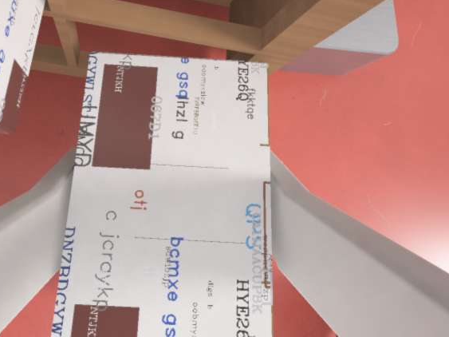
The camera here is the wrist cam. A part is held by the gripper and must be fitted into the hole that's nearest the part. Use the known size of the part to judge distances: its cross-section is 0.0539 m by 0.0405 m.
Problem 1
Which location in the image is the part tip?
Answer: [178, 78]
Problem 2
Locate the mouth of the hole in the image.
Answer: [155, 61]
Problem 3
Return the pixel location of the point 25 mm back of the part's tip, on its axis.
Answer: [173, 148]
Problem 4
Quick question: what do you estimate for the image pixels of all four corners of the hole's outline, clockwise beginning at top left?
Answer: [65, 19], [255, 54], [214, 89], [77, 67]
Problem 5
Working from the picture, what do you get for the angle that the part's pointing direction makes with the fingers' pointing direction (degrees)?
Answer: 61.7
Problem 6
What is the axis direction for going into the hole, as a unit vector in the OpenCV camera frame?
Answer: [0.10, -0.96, 0.25]
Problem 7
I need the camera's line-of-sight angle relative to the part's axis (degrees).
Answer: 70.4
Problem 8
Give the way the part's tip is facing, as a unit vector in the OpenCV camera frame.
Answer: [0.05, -0.96, 0.29]
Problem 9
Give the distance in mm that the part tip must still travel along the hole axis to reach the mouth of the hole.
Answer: 4.5 mm
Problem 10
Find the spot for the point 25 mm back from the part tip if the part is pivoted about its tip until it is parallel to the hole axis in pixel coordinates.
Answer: [170, 148]
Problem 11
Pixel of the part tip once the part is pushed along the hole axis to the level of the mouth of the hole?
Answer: [179, 66]
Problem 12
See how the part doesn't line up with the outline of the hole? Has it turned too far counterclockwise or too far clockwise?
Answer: counterclockwise
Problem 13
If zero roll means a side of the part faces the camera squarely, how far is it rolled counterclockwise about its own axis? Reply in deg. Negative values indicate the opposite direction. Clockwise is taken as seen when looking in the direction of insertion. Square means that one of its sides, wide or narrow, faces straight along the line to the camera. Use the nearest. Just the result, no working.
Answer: -0.2
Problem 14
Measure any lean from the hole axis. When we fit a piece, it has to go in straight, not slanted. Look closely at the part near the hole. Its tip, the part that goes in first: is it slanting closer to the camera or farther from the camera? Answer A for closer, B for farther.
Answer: B
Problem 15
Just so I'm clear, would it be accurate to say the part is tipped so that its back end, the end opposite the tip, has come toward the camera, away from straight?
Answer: Yes
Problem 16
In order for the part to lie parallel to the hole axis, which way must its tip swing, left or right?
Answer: right
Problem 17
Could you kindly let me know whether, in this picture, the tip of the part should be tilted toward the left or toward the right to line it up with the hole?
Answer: The tip should be tilted toward the right.
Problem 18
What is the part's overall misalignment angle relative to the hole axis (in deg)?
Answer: 3.5
